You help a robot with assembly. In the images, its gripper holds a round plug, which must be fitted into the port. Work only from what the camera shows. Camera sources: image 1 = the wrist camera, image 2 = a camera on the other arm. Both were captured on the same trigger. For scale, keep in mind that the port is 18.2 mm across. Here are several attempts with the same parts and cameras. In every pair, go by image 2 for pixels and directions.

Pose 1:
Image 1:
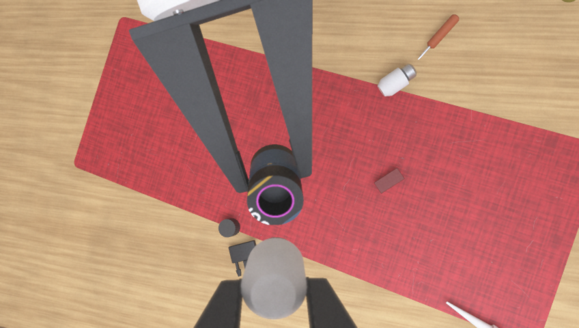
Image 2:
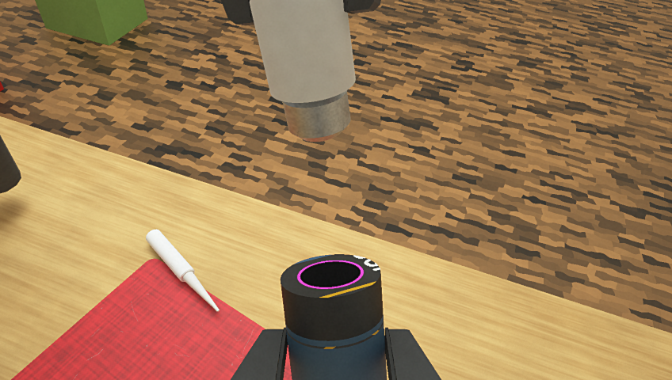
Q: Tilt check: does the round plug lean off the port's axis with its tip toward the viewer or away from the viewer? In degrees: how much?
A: Away, 20°

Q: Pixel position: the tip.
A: (320, 131)

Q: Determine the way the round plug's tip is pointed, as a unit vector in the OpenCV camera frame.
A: [0.14, 0.82, 0.56]

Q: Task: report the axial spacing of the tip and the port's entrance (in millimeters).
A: 42.5 mm

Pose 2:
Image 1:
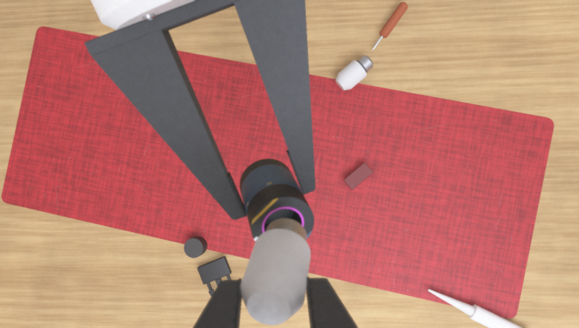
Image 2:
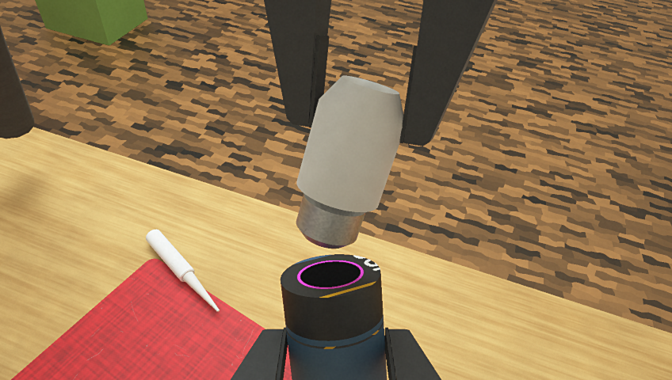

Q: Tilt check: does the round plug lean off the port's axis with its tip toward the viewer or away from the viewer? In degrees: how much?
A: Away, 7°

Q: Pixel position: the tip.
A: (324, 237)

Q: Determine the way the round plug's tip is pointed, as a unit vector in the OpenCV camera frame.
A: [-0.27, 0.90, 0.34]

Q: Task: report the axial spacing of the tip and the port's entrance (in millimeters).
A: 13.9 mm

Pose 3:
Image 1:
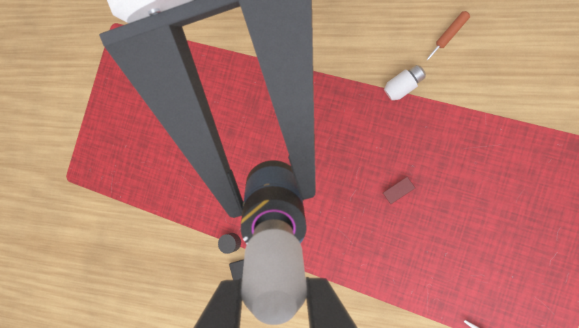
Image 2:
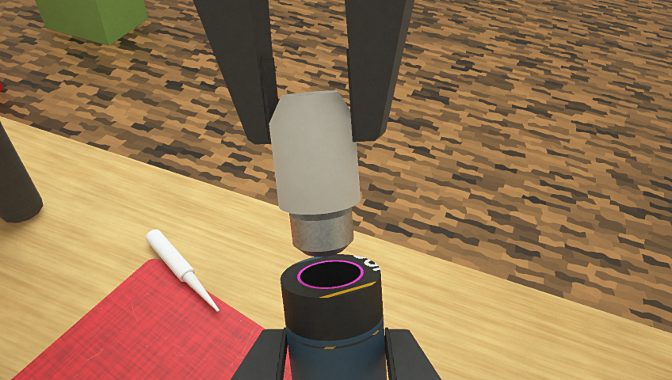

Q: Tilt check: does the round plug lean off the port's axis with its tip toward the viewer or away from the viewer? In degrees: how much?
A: 0°

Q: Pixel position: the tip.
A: (324, 248)

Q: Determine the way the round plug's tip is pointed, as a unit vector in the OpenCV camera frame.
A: [0.08, 0.96, 0.26]

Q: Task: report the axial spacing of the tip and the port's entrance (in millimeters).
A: 9.7 mm

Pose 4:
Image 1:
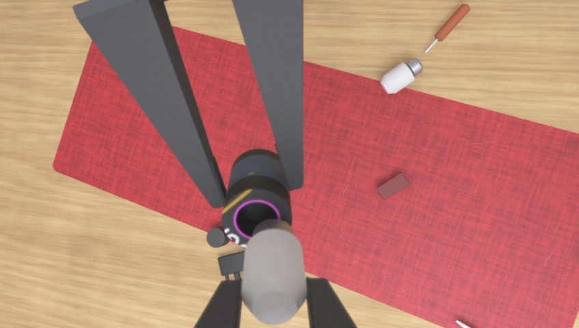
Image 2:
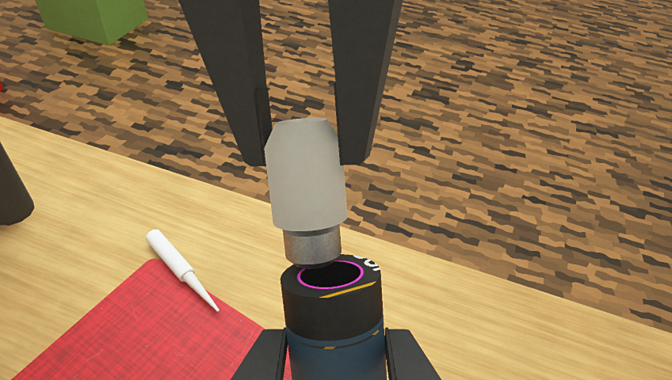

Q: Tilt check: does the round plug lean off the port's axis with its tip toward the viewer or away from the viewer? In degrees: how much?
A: 0°

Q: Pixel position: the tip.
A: (314, 260)

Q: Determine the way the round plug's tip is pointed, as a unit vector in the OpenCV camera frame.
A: [0.08, 0.96, 0.25]

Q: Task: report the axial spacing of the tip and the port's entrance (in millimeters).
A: 1.4 mm
